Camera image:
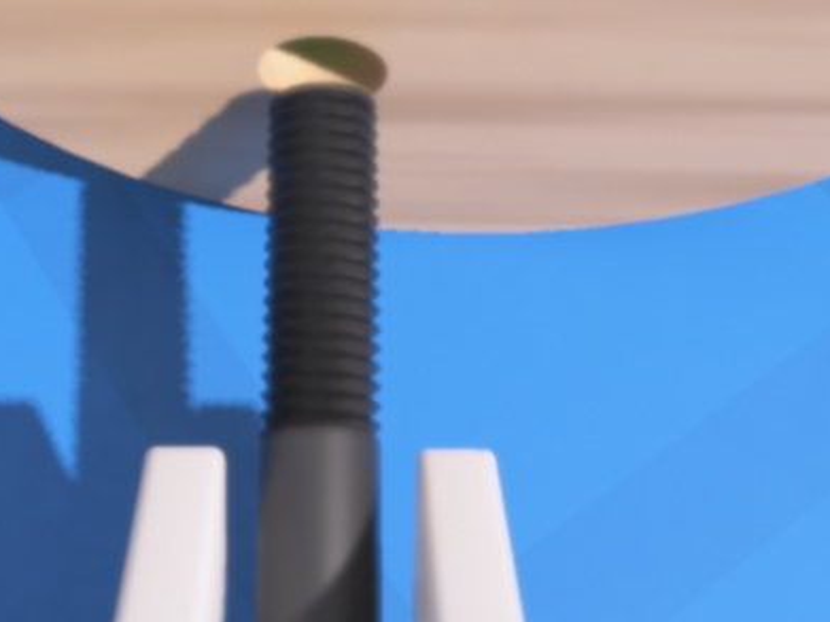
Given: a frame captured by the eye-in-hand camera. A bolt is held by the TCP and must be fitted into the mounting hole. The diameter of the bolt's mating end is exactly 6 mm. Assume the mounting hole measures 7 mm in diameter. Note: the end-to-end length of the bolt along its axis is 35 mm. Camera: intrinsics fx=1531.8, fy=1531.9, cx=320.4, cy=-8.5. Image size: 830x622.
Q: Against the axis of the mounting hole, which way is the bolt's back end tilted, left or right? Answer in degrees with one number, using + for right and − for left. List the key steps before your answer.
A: Tip at (323, 102)
20 mm back along its center line: (320, 485)
If it were straight, that would be at (305, 470)
The difference has a component of 15.8 px right
At about 21.24 px/mm, that's 15.8 / 21.24 = 0.7 mm
Its back end leans asin(0.7 / 20) = 2° that way, so its tip points left
Answer: 2
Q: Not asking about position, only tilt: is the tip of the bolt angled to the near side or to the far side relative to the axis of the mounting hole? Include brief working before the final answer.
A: If it were straight, the bolt would be seen about 58° from end-on
It's seen about 66° from end-on
Its back end leans 66 - 58 = 8° to the far side, so its tip points to the near side
Answer: near side
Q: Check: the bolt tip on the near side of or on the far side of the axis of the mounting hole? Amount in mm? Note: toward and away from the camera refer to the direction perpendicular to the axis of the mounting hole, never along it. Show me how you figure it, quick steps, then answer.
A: Tip at (323, 102), mounting hole at (323, 72)
Gap along the axis ≈ 1.5 mm
Pushed straight in, it lands at (324, 79)
Its miss has a component of 6.9 px to the far side
Scale that way ≈ 9.92 px/mm
Offset = 6.9 / 9.92 = 0.7 mm
Answer: far side, 0.7 mm
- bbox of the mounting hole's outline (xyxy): [259, 35, 387, 105]
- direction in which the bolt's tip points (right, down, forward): [0.01, -0.88, 0.48]
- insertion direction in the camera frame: [0.04, -0.81, 0.58]
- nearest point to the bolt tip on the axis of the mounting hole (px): (322, 95)
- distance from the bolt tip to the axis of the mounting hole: 0.7 mm
